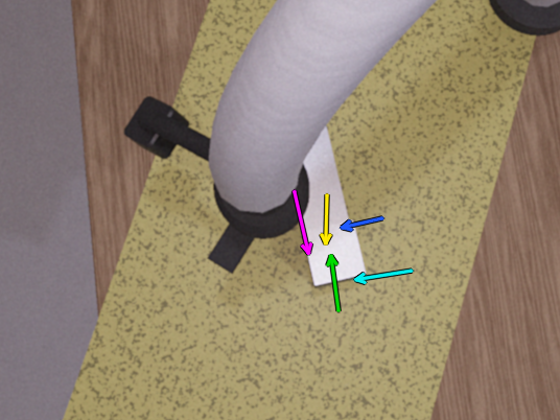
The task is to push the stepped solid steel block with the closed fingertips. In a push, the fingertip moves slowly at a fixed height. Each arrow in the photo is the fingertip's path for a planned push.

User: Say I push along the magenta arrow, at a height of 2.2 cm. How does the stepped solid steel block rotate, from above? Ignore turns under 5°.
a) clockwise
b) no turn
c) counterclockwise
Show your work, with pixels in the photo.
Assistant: The push goes from (294, 191) to (308, 253).
In the photo, it goes mostly down.
The center of mass is at (326, 229).
The push's line passes left of the center of mass.
Pushing down, left of the center of mass, turns it counterclockwise.
Answer: c
